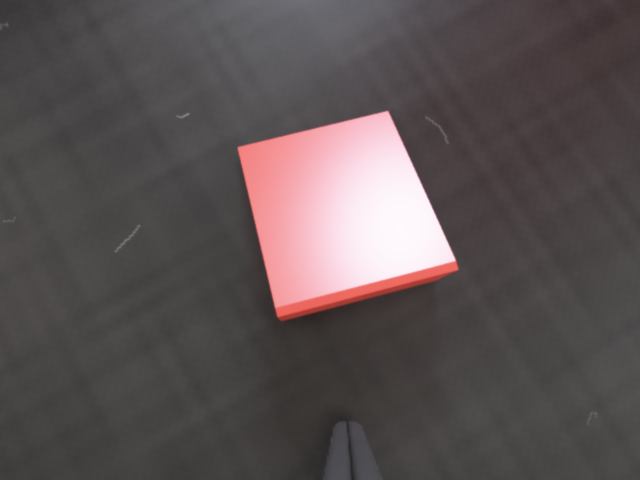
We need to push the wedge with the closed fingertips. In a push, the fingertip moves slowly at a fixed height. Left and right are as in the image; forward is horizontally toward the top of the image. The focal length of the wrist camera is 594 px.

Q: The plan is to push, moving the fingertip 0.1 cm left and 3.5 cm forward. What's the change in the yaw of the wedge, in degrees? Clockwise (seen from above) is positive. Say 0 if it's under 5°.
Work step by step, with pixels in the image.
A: The push goes from (346, 430) to (342, 278).
In the image, it goes mostly up.
The center of mass is at (343, 230).
The push's line passes through the center of mass.
Pushing up, through the center of mass, slides it with almost no turn.
Answer: 0
